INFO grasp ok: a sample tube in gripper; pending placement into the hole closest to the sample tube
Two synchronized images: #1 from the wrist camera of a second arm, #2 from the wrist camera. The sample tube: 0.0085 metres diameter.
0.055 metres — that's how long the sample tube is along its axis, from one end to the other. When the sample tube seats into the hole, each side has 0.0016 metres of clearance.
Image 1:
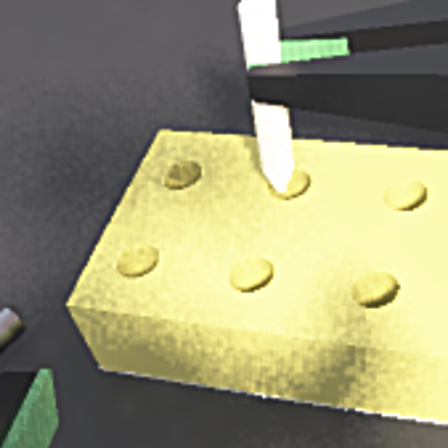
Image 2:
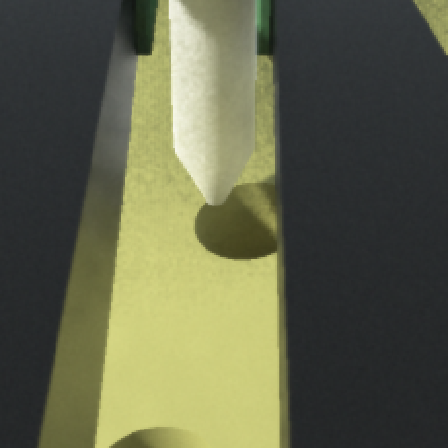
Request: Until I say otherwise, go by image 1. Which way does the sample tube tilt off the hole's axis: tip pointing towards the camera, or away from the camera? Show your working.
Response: Tip at (280, 189)
50 mm back along its center line: (259, 25)
If it were straight, that would be at (240, 39)
The difference has a component of 10.9 px away from the camera
At about 2.4 px/mm, that's 10.9 / 2.4 = 4.5 mm
Its tail end leans asin(4.5 / 50) = 5° that way, so its tip points towards the camera
Answer: towards
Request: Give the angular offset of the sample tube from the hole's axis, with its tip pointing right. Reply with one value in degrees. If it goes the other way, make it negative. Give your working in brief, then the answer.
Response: Tip at (280, 189)
50 mm back along its center line: (259, 25)
If it were straight, that would be at (240, 39)
The difference has a component of 21.3 px right
At about 4.3 px/mm, that's 21.3 / 4.3 = 5.0 mm
Its tail end leans asin(5.0 / 50) = 6° that way, so its tip points left
Answer: -6
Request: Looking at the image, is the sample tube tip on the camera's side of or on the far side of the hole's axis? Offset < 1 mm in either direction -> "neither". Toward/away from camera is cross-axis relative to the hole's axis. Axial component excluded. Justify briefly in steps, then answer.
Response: Image 1: tip at (280, 189), hole at (289, 184)
Image 2: tip at (215, 198), hole at (249, 219)
Let g be the gap along the axis, d the offset away from image 1's camera, and s the offset to the right in image 1
s ≈ -2.6 mm
In image 1 it looks -0.7 mm out along the axis: 0.73 g + 0.69 d = -0.7
In image 2 it looks -3.2 mm across the axis (right is positive): 0.99 d + 0.13 s = -3.2
Solving: g = 1.8 mm, d = -2.9 mm
Answer: camera's side
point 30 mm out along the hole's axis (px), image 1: (267, 99)
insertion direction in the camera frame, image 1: [0.15, 0.62, 0.77]
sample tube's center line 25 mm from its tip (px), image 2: (212, 4)
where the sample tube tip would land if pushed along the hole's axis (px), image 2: (217, 210)
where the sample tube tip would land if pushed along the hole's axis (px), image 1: (282, 193)
